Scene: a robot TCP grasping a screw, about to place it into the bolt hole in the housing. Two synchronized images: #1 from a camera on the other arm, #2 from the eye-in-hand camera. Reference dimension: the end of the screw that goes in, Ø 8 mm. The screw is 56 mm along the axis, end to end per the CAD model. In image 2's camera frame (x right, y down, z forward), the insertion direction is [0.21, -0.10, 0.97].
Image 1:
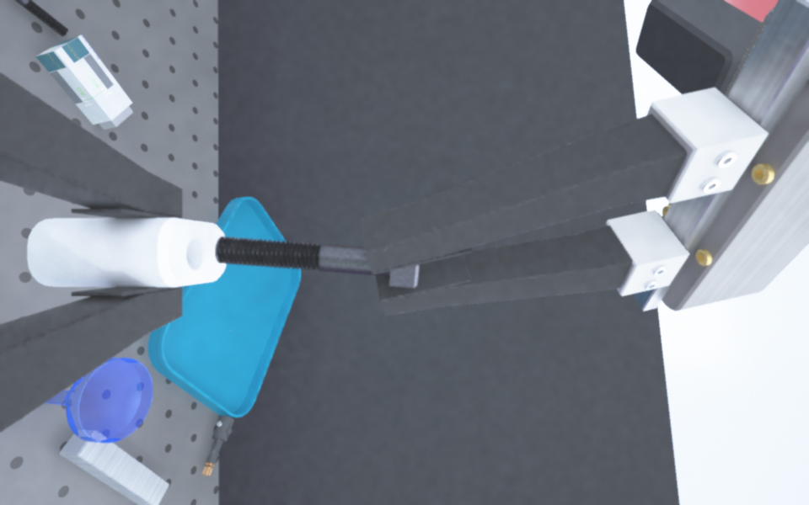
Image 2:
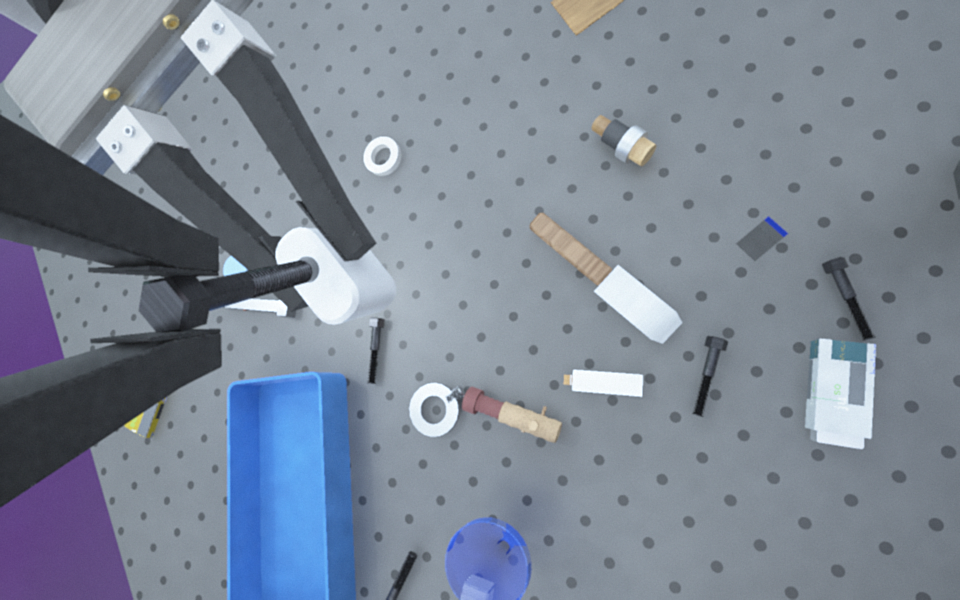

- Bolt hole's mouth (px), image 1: [195, 254]
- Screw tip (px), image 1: [220, 249]
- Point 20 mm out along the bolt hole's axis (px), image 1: [266, 254]
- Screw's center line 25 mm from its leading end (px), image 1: [309, 256]
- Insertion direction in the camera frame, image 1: [-1.00, 0.00, 0.05]
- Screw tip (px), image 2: [302, 271]
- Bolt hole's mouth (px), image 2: [307, 269]
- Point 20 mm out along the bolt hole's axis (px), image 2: [271, 272]
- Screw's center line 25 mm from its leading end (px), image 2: [251, 284]
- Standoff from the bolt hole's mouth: 6.3 mm
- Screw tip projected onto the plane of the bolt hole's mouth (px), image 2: [312, 270]
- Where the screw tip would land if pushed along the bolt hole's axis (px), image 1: [198, 249]
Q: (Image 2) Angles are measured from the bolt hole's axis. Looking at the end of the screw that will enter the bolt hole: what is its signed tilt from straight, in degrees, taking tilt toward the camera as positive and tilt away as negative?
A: 2°
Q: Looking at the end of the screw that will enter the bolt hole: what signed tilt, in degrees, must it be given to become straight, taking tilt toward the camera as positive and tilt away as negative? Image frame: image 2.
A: -2°
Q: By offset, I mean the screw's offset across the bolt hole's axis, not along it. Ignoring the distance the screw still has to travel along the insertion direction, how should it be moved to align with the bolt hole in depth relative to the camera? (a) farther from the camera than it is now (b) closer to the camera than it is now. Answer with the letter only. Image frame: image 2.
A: a
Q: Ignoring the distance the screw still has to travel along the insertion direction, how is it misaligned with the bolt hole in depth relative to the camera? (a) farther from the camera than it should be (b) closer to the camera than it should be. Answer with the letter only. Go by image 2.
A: b
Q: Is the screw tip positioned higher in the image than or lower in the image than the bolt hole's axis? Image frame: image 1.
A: Higher
